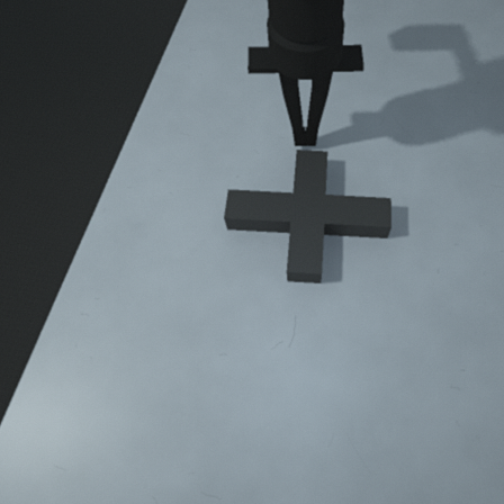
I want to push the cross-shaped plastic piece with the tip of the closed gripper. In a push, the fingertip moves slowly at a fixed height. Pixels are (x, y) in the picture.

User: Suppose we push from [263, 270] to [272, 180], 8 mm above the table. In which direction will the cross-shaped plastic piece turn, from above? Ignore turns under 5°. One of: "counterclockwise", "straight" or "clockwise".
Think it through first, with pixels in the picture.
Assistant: In the picture, it goes mostly up.
The center of mass is at [308, 214].
The push's line passes left of the center of mass.
Pushing up, left of the center of mass, turns it clockwise.
Answer: clockwise
